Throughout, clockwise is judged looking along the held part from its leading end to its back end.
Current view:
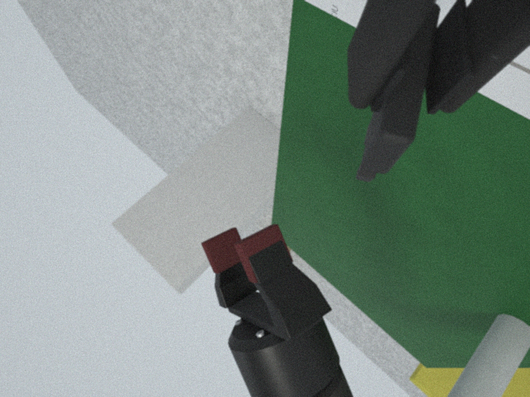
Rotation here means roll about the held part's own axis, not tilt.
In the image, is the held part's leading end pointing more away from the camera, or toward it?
away

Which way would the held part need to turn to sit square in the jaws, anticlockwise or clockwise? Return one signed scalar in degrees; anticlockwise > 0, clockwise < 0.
-14

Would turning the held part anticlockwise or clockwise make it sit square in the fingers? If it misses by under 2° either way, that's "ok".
clockwise
